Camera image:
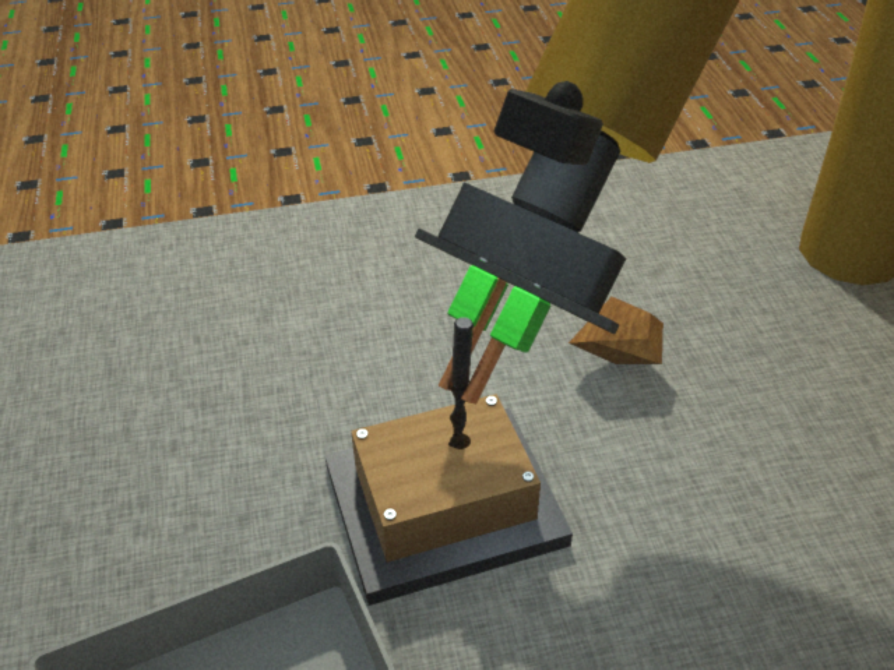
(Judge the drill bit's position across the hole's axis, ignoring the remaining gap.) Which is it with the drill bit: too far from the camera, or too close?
Too close to the camera, 3.7 mm.
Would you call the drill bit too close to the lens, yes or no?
Yes
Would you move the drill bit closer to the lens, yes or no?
No
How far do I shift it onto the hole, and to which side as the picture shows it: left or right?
2.3 mm to the right
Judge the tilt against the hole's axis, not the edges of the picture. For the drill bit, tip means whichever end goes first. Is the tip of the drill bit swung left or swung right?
It's swung left.
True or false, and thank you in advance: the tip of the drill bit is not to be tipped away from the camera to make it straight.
True
